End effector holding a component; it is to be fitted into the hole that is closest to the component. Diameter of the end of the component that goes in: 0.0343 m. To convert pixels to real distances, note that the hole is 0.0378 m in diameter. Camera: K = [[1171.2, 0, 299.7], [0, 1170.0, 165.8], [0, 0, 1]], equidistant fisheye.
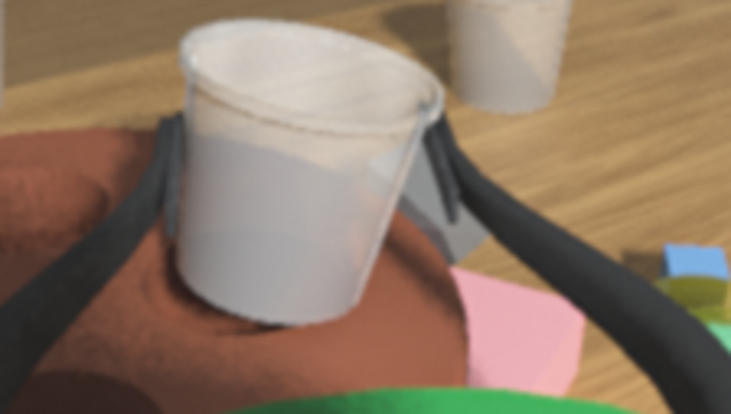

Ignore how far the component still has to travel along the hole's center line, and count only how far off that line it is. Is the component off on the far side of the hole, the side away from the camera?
No
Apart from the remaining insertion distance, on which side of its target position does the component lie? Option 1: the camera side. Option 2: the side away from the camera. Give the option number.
1
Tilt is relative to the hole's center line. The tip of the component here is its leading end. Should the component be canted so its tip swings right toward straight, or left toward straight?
Right
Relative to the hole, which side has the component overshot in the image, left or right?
Right
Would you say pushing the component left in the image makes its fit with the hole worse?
No
